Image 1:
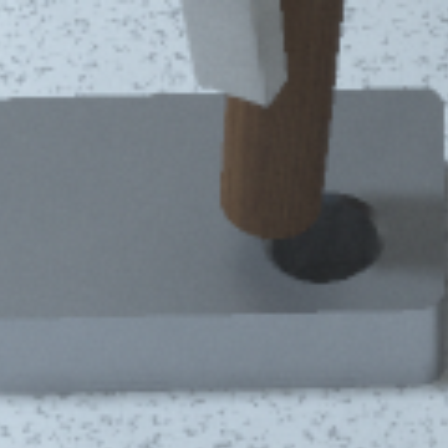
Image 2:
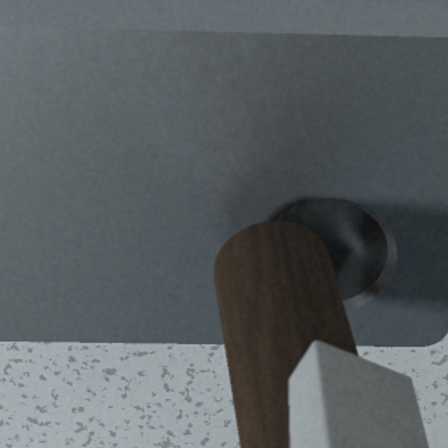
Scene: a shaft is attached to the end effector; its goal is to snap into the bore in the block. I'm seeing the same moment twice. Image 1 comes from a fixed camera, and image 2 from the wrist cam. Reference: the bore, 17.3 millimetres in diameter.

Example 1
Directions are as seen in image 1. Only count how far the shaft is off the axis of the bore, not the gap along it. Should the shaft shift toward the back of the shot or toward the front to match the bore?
Toward the front

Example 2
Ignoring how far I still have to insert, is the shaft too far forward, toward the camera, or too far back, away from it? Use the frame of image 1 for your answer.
It's too far back.

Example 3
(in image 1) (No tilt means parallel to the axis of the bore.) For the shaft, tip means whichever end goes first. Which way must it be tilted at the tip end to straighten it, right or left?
right

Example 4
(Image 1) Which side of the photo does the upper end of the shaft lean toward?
The right.

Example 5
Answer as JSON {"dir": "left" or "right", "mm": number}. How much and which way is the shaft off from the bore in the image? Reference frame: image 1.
{"dir": "left", "mm": 8.1}

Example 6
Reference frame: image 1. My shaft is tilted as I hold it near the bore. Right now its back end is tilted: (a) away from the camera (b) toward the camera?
b
